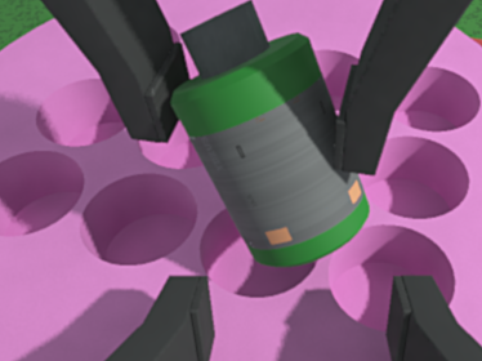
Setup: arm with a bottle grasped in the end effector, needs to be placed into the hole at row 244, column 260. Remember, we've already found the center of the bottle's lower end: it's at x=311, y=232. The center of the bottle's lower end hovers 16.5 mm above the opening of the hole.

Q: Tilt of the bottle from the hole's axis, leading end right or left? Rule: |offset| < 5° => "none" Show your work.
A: Leading end at x=311, y=232
50 mm back along its center line: x=245, y=84
If it were straight, that would be at x=313, y=110
The difference has a component of 65.4 px left
At about 3.84 px/mm, that's 65.4 / 3.84 = 17.0 mm
Its upper end leans asin(17.0 / 50) = 20° that way, so its leading end points right
So: Right

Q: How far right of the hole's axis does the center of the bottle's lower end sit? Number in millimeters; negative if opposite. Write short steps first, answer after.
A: Leading end at x=311, y=232, hole at x=260, y=244
Gap along the axis ≈ 16.5 mm
Pushed straight in, it lands at x=310, y=260
Its miss has a component of 49.6 px right
Scale that way ≈ 2.76 px/mm
Offset = 49.6 / 2.76 = 18.0 mm
So: 18.0

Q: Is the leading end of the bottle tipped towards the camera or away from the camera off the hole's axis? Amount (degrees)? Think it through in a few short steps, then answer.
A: If it were straight, the bottle would be seen about 36° from end-on
It's seen about 64° from end-on
Its upper end leans 64 - 36 = 28° away from the camera, so its leading end points towards the camera
So: Towards, 28°

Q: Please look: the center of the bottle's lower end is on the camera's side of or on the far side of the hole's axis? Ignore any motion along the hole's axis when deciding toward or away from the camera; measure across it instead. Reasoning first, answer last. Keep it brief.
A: Leading end at x=311, y=232, hole at x=260, y=244
Gap along the axis ≈ 16.5 mm
Pushed straight in, it lands at x=310, y=260
Its miss has a component of 18.4 px towards the camera
Scale that way ≈ 2.29 px/mm
Offset = 18.4 / 2.29 = 8.0 mm
So: Camera's side
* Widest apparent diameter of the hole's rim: 121 px
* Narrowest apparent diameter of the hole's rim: 99 px
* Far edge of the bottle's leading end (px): x=315, y=206
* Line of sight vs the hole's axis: 35°
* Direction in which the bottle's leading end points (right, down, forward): [0.38, 0.78, 0.50]
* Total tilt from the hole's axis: 34°
